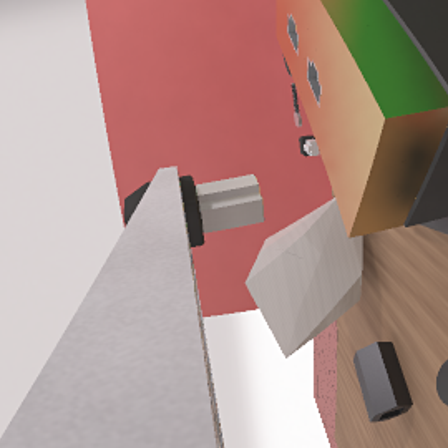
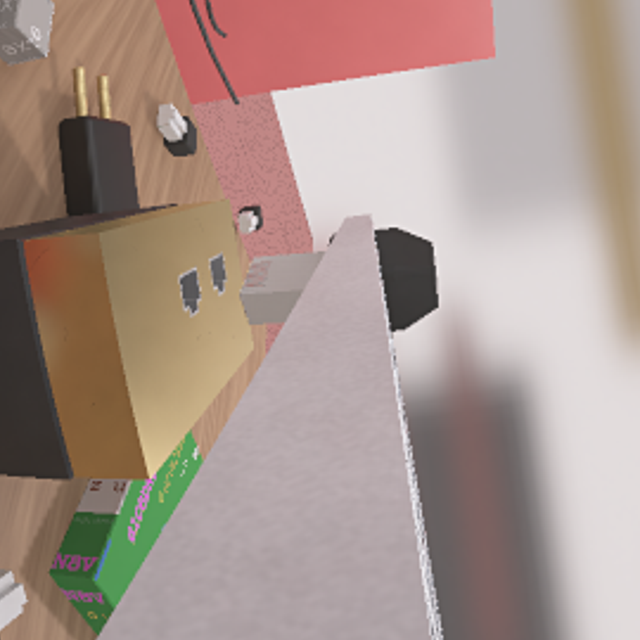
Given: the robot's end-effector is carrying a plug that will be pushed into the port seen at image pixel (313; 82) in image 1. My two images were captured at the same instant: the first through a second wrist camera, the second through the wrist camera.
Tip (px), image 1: (258, 197)
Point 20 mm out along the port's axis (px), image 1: (247, 92)
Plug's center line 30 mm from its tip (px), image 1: (138, 219)
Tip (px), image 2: (250, 290)
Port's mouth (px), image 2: (190, 288)
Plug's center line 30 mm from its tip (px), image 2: (419, 275)
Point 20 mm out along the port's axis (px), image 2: (272, 279)
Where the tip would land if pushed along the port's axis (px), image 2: (131, 300)
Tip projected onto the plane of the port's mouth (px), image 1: (347, 181)
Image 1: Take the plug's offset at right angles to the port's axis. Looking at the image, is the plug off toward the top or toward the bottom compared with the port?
It's off toward the bottom of the image.
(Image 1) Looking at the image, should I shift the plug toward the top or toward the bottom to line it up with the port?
Shift it toward the top of the image.
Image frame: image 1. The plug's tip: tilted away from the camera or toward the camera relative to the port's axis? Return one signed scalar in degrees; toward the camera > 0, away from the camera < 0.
-4
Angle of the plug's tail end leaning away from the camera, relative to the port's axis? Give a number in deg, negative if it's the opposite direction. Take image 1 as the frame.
-4
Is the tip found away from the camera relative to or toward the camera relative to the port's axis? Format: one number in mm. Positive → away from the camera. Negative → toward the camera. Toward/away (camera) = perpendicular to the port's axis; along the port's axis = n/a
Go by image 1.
-18
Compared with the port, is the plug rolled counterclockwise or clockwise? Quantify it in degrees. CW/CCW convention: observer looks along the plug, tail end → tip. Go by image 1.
Counterclockwise, 23°
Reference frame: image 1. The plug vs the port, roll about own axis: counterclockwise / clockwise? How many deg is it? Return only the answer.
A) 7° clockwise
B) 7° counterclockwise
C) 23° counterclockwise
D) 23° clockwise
C
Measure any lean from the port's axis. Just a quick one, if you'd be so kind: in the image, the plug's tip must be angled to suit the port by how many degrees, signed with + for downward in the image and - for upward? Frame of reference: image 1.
+2°
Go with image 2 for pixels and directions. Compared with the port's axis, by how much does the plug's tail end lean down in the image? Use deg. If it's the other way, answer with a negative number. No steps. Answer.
2
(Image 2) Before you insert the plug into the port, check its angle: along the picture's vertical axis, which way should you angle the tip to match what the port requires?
Down
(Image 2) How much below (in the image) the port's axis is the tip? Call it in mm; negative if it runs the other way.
2
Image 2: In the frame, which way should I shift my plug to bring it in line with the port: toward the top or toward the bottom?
top
